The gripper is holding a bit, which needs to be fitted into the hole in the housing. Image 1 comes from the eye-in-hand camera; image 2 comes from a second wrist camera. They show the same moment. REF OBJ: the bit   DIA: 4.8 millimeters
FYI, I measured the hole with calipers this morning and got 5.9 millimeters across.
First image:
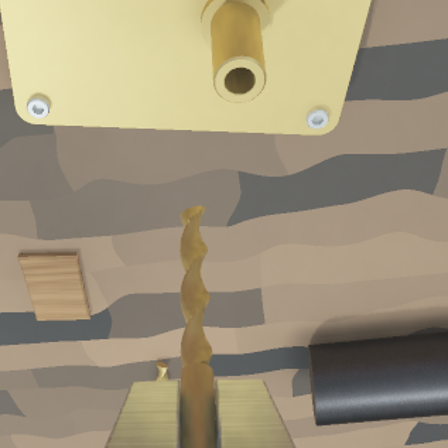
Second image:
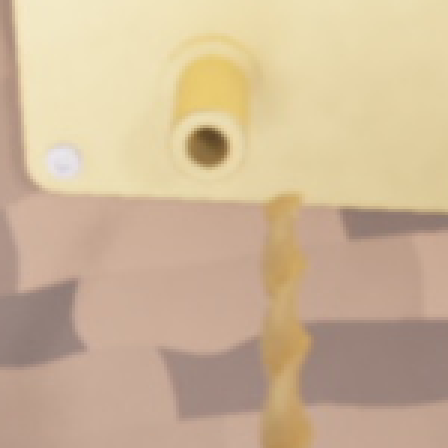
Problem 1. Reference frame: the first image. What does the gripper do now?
Swing the bit's rear end 8° to the far side, pivoting on its leading end. Shift the bit 10.0 mm right and 6.0 mm to the near side. Then guide it straight in.
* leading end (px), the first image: [192, 212]
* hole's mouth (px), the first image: [239, 81]
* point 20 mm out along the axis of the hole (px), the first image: [245, 150]
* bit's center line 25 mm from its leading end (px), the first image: [195, 306]
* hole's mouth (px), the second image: [207, 147]
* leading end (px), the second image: [282, 202]
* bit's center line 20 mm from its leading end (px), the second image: [284, 323]
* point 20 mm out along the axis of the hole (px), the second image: [201, 221]
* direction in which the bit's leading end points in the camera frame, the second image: [0.00, -0.75, 0.66]
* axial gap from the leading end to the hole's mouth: 28.3 mm
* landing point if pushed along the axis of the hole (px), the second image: [280, 97]
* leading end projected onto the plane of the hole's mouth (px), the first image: [190, 111]
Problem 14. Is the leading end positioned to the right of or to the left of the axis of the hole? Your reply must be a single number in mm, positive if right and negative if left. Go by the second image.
+9.2
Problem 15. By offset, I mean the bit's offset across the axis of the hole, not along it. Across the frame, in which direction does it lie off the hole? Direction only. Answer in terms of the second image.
right
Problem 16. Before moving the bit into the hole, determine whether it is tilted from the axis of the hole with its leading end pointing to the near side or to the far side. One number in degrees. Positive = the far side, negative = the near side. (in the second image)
-8
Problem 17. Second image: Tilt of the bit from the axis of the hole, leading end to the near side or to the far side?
near side
